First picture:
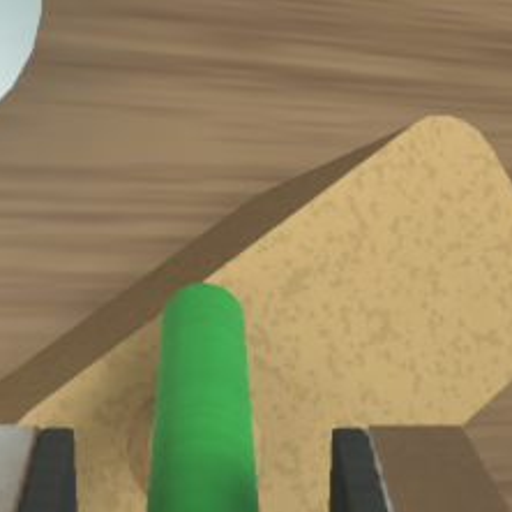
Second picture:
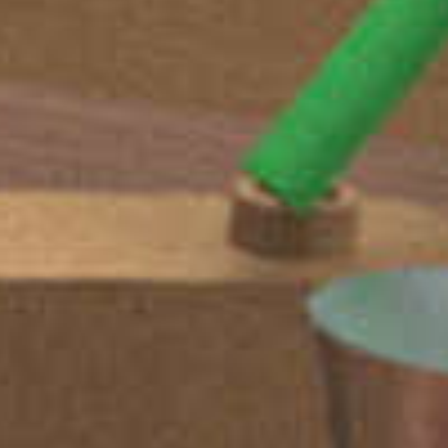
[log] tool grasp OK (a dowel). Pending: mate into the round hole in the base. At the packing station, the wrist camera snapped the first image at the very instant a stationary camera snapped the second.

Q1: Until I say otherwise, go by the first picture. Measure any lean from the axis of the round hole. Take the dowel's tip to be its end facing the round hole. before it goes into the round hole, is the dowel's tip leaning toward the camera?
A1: no

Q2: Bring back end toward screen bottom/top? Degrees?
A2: Toward screen top, 22°

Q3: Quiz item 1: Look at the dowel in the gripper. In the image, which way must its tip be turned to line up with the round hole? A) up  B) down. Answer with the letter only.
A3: B

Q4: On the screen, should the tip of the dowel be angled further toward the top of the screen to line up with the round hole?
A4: No

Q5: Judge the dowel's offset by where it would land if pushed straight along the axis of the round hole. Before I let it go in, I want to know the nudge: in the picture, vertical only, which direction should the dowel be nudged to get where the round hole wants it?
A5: Down

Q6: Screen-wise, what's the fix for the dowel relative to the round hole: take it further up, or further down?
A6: Take it further down on the screen.
